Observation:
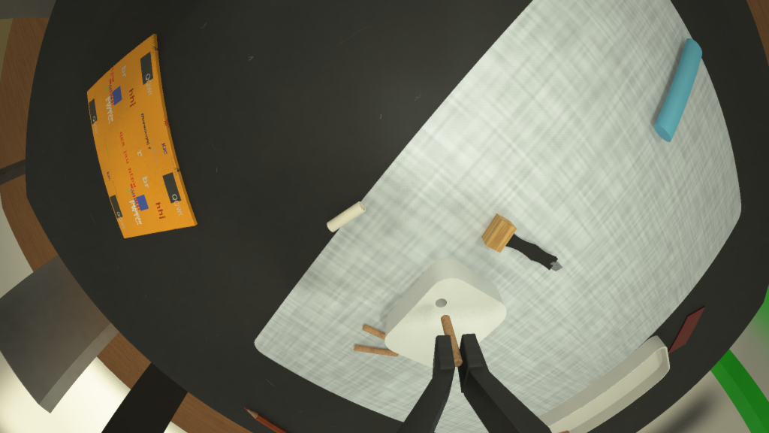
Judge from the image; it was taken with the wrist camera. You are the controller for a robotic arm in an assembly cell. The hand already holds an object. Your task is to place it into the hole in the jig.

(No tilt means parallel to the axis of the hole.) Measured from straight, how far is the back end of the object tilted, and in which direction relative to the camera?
6.1°, toward the camera
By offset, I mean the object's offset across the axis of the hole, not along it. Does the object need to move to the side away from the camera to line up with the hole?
Yes
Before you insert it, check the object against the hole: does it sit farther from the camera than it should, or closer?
Closer
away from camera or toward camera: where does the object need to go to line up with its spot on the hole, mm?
away from camera, 4.2 mm
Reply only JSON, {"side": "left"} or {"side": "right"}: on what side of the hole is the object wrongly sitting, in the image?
{"side": "right"}
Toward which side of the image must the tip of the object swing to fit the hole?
Right
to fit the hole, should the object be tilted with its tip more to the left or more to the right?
right
